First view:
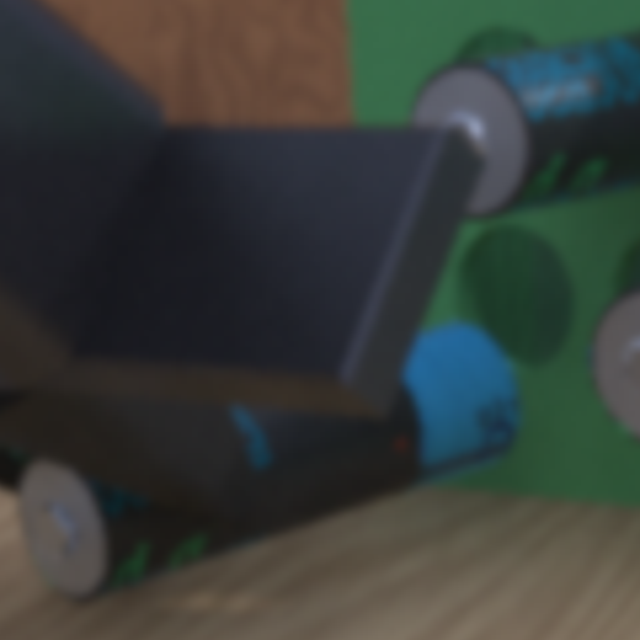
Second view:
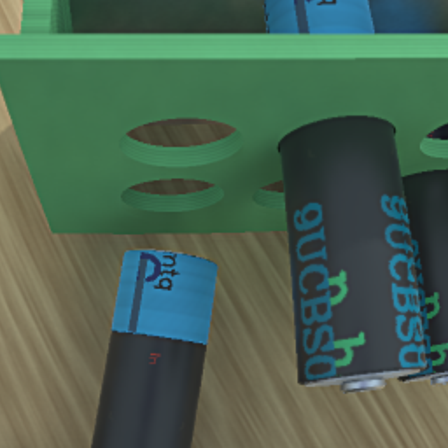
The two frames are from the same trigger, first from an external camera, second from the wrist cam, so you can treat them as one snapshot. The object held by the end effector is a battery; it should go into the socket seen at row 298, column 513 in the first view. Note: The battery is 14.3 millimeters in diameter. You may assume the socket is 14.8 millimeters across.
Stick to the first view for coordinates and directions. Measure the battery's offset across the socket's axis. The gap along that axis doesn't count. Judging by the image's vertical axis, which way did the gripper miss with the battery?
Down
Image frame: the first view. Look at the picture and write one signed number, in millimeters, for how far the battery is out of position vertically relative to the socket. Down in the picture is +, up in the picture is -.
+8.1 mm
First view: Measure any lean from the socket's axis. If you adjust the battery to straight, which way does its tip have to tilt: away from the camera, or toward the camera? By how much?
Away from the camera, 10 degrees
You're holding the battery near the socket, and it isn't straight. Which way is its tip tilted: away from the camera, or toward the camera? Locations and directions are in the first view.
toward
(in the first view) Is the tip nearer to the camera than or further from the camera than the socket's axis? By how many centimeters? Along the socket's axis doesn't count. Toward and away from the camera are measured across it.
0.19 cm further
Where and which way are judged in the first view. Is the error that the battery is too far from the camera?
Yes
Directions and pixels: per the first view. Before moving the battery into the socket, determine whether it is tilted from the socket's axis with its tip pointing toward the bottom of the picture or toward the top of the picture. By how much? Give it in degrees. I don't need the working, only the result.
3 degrees up
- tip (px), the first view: (472, 393)
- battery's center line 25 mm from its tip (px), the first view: (274, 458)
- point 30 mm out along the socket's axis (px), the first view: (310, 347)
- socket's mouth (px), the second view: (172, 196)
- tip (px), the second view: (171, 258)
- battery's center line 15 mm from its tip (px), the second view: (156, 355)
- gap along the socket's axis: 0.72 cm
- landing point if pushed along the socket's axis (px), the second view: (170, 213)
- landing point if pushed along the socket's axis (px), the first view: (518, 380)
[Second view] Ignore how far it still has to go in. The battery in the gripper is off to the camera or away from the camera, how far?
Away from the camera, 8.3 mm.
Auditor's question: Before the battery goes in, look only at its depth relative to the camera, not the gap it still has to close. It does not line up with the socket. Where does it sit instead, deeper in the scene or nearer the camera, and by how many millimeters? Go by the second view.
Deeper in the scene, 8.3 mm
